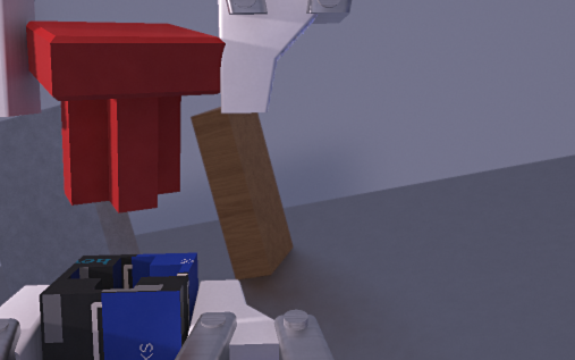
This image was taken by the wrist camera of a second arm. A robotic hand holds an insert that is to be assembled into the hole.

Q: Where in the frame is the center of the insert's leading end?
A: [123, 192]

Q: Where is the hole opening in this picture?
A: [126, 271]

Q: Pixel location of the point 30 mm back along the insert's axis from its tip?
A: [121, 44]

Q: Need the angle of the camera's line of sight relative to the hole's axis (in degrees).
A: 73°

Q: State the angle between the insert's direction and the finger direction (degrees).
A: 10°

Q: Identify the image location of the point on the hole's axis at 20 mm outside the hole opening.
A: [122, 175]

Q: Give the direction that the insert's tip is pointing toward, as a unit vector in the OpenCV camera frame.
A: [-0.06, 0.96, 0.26]

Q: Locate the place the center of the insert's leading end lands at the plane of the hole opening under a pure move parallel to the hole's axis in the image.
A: [126, 271]

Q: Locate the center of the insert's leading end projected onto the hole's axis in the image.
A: [123, 192]

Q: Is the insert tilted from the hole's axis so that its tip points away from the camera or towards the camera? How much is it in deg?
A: away, 10°

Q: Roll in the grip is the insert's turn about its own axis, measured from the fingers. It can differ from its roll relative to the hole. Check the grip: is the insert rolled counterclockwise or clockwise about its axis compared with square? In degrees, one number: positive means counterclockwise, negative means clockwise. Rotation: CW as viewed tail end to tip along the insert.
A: 28

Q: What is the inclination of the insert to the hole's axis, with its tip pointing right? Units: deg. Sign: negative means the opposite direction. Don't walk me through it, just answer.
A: -1

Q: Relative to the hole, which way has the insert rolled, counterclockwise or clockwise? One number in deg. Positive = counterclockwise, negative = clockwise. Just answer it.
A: 29

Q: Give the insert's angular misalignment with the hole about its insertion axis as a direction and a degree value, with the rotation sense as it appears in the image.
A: anticlockwise 29 deg

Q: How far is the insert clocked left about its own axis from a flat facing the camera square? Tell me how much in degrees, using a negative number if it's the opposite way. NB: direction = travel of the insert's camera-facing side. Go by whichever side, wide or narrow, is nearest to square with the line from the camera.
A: -15
